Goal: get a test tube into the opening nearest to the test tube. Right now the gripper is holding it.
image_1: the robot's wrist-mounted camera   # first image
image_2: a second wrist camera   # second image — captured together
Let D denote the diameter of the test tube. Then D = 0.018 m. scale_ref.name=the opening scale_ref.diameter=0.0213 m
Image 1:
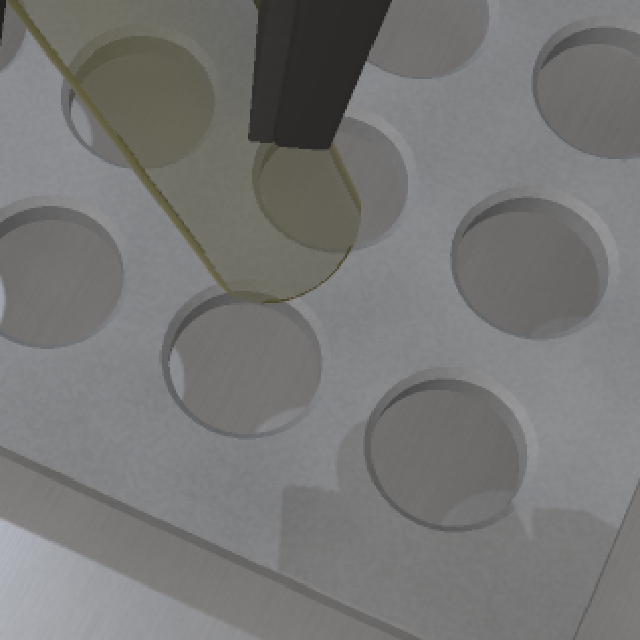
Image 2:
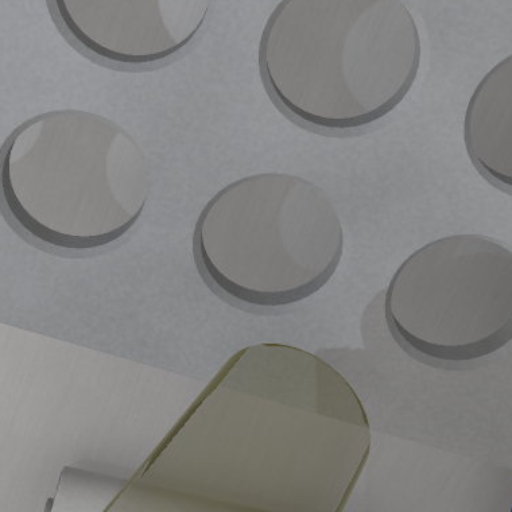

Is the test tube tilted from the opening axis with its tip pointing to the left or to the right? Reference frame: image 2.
right

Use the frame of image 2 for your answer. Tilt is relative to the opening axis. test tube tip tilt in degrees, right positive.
24.5

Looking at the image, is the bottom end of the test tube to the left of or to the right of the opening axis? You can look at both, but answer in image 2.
right

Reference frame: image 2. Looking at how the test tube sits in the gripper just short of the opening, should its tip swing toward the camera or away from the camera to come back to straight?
Its tip should swing 2.8° toward the camera.

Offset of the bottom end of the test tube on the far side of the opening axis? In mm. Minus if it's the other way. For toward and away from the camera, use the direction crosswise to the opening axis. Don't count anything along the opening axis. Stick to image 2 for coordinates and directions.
1.1

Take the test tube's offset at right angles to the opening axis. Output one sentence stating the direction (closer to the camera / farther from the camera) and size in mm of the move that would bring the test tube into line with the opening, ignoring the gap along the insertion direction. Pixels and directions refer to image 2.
Move it 1.1 mm closer to the camera.

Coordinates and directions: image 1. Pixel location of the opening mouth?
[246, 358]

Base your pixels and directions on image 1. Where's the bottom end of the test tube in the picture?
[283, 233]

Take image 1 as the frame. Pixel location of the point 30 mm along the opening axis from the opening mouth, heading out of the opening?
[268, 253]

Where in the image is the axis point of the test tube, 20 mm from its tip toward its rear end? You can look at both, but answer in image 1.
[219, 127]

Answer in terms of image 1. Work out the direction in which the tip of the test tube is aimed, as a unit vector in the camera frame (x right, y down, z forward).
[0.42, 0.26, 0.87]

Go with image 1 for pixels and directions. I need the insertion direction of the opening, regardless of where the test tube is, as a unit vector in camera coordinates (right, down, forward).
[0.01, 0.22, 0.98]

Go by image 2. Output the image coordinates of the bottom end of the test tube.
[292, 413]

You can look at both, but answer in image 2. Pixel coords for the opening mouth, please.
[271, 246]

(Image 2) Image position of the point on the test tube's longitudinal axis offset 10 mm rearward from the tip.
[255, 472]

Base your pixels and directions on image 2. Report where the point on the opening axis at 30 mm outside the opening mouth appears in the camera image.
[279, 368]

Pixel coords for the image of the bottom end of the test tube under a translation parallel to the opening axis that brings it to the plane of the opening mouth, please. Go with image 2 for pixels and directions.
[279, 252]

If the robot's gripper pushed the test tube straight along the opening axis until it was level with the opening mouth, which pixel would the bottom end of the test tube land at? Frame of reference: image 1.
[253, 365]

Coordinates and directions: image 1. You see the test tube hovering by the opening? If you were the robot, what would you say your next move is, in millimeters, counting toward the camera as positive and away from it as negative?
-0.9 mm

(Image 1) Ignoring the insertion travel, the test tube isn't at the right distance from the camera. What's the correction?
Move it farther from the camera.
